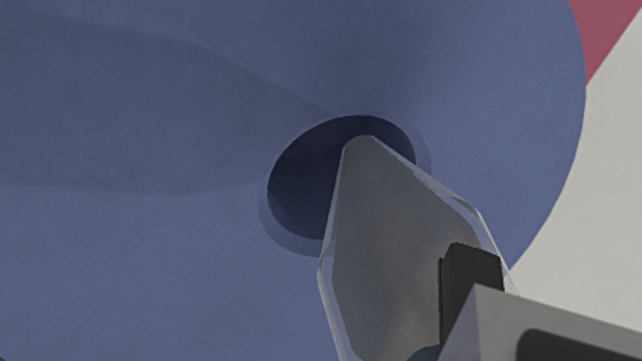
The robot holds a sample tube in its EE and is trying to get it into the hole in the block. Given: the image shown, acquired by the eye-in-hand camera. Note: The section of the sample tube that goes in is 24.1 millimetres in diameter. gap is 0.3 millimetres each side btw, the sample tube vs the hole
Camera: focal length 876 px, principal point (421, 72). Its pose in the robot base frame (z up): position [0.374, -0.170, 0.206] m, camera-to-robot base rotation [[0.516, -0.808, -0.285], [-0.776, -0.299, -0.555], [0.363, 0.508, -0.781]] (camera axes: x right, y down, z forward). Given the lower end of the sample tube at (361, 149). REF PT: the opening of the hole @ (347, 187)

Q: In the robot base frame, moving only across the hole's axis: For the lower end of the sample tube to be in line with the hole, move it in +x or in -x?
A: -x
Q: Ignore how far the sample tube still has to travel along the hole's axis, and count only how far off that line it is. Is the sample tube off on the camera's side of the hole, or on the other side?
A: the camera's side
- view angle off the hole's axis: 43°
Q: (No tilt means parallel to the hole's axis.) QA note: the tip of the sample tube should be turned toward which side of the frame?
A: Left
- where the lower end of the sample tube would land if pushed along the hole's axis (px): (360, 147)
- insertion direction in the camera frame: [-0.36, -0.51, 0.78]
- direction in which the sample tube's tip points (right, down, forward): [-0.32, -0.61, 0.72]
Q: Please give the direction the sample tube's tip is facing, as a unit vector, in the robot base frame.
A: [0.13, 0.03, -0.99]
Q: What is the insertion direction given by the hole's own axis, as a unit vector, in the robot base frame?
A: [0.00, 0.00, -1.00]
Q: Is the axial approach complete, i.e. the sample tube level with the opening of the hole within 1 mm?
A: yes
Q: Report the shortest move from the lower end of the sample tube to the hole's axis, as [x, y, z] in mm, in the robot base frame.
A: [-7.4, -2.0, 0.0]
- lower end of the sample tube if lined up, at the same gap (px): (348, 189)
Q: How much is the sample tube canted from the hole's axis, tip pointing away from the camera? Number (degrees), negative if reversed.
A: -6
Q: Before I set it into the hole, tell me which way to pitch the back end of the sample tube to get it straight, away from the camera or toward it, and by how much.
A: Toward the camera by 6°
